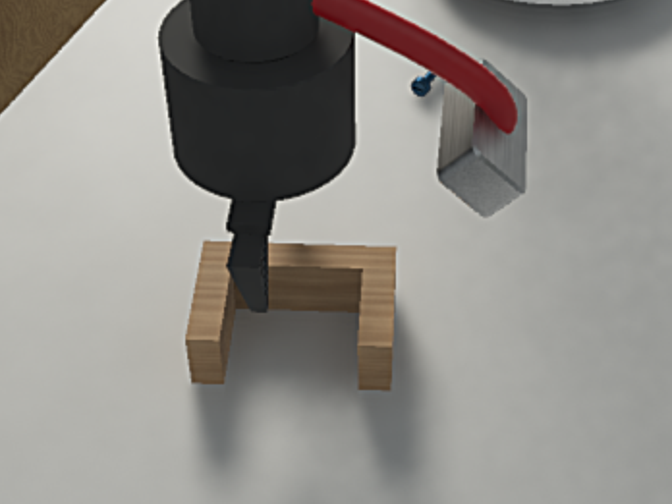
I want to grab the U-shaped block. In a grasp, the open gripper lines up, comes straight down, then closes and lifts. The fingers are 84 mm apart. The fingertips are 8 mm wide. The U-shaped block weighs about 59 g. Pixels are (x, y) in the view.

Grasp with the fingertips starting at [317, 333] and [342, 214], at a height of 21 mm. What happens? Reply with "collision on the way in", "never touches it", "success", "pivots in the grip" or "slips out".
success
